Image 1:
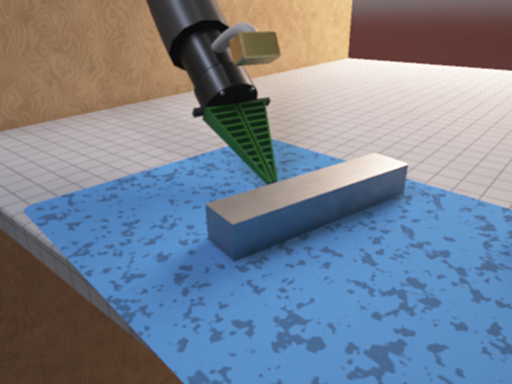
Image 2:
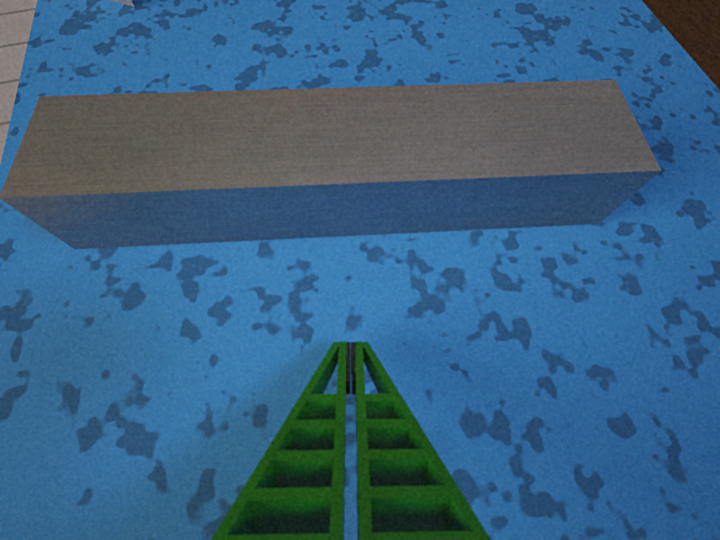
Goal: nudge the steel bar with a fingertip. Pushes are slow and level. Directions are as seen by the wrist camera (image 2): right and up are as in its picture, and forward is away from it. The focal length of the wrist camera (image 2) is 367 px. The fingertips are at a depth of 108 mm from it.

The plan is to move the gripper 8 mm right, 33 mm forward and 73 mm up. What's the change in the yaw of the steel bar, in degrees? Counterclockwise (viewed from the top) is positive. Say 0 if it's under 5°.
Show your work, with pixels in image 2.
The push goes from (350, 348) to (373, 141).
In image 2, it goes mostly up.
The center of mass is at (342, 165). Projected to the push's height, it's at (342, 178).
The push's line passes right of the center of mass.
Pushing up, right of the center of mass, turns it counterclockwise.
Answer: 19

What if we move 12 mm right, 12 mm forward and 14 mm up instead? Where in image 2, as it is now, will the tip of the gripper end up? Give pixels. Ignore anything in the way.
(387, 296)
